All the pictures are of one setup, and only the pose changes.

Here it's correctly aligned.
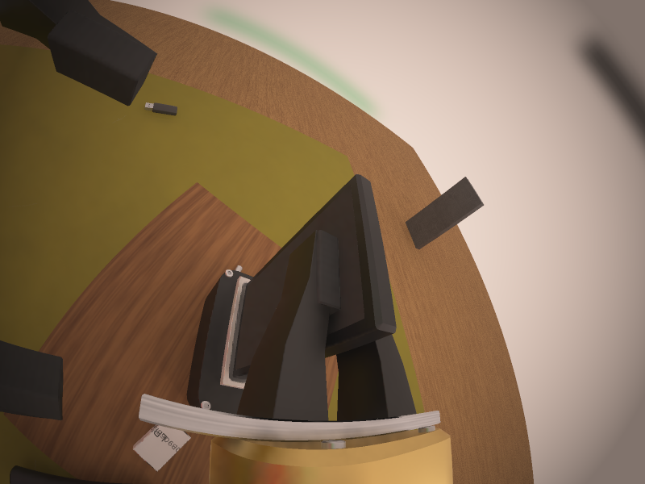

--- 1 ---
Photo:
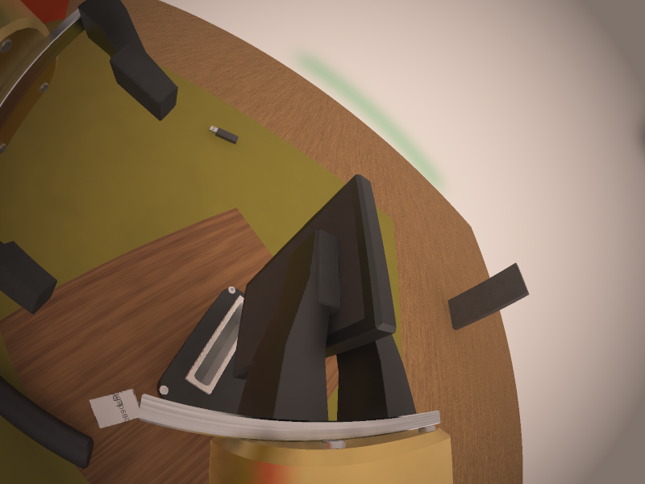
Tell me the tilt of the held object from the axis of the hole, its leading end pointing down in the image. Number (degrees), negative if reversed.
0
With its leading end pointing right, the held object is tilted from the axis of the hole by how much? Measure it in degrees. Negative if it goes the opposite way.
0
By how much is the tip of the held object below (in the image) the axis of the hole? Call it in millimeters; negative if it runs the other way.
-5.7
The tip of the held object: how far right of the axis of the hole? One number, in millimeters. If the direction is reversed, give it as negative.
6.4
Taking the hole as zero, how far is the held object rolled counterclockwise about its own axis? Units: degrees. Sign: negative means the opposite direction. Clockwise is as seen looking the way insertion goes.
21
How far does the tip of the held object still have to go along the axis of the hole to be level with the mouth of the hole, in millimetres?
19.0 mm

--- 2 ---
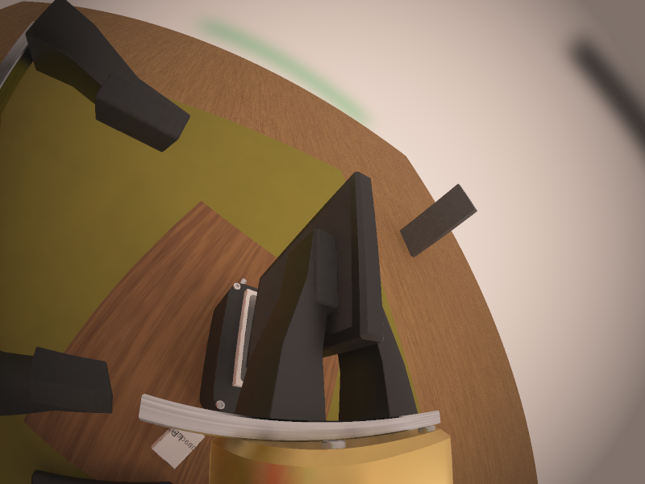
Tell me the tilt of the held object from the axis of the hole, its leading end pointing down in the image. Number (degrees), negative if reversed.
-8
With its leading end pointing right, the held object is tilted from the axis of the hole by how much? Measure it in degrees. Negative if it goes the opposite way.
5
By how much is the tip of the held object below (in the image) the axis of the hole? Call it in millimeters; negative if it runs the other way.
-4.0
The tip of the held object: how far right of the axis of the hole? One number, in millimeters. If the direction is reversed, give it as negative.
-4.5
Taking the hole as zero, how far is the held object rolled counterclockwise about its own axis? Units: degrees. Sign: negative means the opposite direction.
0
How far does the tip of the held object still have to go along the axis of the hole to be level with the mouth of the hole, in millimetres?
18.0 mm

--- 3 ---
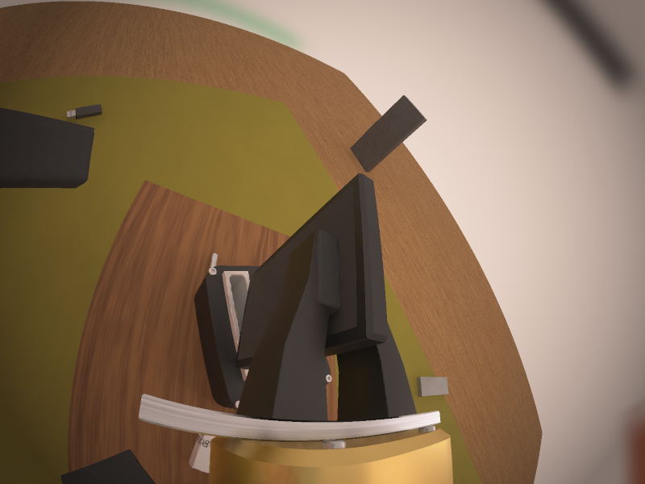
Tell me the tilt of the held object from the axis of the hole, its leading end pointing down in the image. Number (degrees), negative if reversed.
-3
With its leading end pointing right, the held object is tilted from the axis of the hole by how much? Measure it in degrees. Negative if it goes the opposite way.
1
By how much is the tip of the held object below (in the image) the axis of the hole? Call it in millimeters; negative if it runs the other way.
-0.7
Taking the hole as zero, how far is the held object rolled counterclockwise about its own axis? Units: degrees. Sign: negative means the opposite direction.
-22
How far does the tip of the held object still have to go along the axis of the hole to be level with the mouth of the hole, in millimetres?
2.8 mm

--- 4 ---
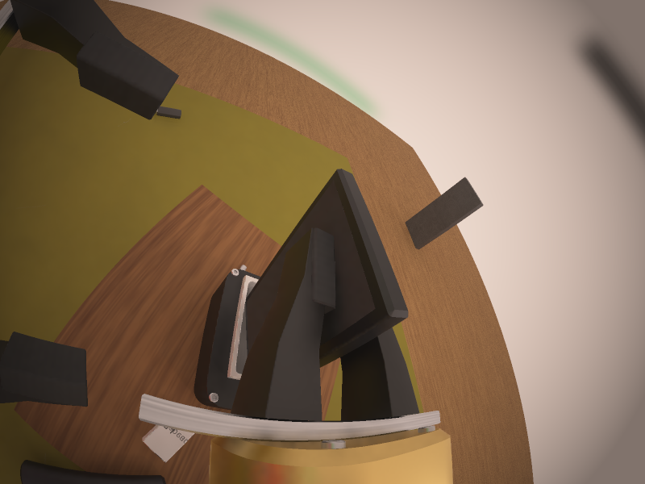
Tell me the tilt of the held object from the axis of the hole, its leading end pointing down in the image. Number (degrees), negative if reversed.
6
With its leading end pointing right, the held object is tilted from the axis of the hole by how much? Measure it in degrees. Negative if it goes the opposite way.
5
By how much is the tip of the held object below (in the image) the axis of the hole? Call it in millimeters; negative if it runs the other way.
15.7
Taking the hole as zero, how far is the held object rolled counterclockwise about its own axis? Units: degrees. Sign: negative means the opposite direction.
8
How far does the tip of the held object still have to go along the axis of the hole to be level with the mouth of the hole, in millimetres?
7.7 mm

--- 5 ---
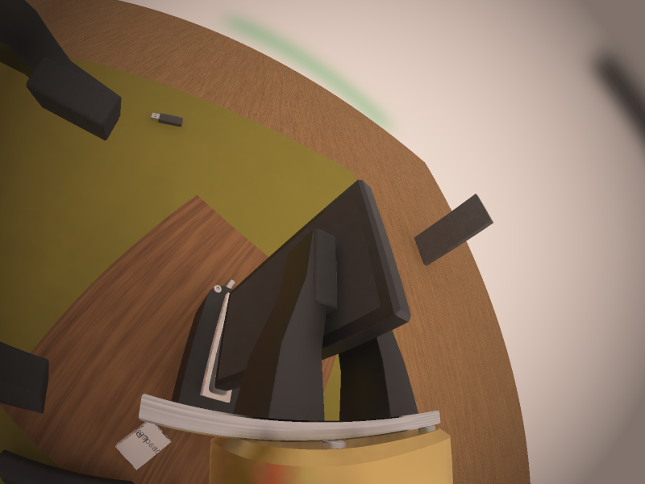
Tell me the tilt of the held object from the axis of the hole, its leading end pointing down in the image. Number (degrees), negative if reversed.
6
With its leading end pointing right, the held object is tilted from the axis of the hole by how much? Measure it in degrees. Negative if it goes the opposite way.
-7
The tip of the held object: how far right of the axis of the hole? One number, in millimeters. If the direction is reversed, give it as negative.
-5.2
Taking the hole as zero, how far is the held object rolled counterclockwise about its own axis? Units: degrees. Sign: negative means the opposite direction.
3
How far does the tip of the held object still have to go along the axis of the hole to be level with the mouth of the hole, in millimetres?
15.7 mm

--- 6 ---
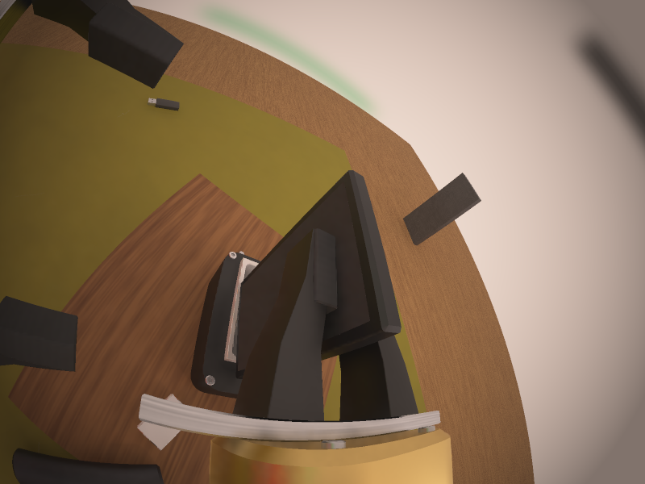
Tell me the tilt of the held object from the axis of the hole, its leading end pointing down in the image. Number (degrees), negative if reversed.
0
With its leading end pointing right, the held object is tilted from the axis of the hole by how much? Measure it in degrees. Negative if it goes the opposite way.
0
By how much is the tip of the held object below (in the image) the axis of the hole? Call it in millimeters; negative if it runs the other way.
16.4
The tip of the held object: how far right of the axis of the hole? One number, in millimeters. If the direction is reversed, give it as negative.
-1.0
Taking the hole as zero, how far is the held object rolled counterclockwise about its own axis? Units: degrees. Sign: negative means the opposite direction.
5
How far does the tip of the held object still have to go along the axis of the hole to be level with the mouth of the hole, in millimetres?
0.4 mm

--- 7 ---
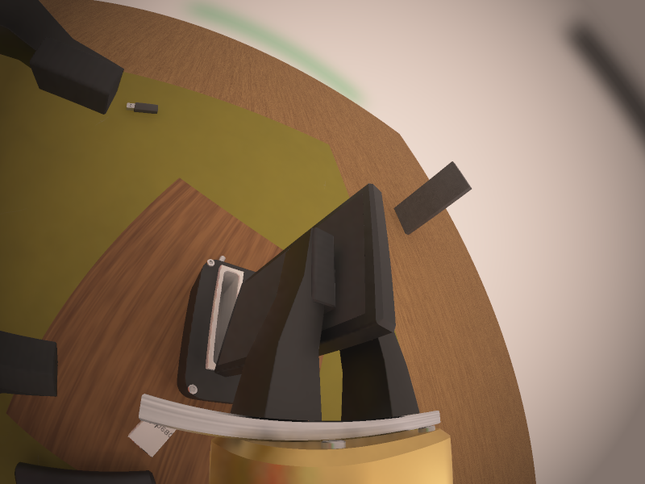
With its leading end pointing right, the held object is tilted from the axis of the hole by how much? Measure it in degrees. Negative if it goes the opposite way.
-6
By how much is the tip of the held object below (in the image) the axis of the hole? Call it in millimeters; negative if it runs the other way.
10.7
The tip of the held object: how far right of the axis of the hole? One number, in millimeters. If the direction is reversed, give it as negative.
3.3
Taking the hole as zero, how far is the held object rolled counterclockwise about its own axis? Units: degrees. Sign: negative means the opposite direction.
-12
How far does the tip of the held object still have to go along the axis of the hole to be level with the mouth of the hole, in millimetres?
10.4 mm
